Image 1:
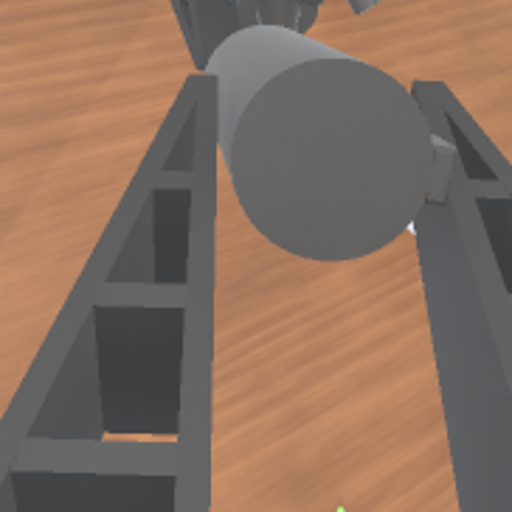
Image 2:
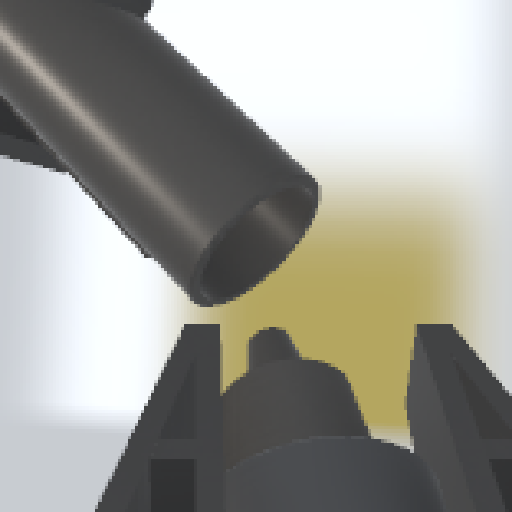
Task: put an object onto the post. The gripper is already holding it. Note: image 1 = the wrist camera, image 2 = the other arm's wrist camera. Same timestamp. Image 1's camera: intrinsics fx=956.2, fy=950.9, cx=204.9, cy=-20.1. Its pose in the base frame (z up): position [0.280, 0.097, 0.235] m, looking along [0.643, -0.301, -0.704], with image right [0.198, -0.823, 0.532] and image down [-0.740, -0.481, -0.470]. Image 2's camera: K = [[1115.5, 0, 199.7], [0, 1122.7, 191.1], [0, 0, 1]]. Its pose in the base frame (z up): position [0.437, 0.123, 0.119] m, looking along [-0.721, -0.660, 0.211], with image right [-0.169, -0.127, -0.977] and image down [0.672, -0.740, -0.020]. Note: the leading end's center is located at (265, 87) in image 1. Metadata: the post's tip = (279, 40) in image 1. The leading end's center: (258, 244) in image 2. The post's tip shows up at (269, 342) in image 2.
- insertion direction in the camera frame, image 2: [0.14, 0.65, -0.75]

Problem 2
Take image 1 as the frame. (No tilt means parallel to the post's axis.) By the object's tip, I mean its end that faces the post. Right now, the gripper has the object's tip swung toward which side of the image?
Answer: Left

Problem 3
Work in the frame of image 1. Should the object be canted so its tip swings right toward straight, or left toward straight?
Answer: Right
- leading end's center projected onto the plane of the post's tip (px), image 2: (279, 325)
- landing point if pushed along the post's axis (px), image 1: (263, 38)
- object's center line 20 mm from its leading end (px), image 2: (139, 125)

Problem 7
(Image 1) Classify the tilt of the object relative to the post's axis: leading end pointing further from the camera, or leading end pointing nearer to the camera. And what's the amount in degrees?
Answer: 33 degrees further

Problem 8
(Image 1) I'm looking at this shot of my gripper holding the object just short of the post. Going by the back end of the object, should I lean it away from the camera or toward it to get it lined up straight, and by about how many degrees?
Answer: Away from the camera, 33°
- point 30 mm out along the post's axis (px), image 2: (221, 149)
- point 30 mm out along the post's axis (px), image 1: (289, 186)

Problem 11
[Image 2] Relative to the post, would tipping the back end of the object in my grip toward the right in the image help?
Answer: Yes

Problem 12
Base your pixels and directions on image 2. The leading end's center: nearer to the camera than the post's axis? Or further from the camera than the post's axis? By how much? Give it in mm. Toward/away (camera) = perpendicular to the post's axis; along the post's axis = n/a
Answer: 2 mm nearer

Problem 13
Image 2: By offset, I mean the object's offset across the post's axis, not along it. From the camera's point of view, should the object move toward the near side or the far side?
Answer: Toward the far side.
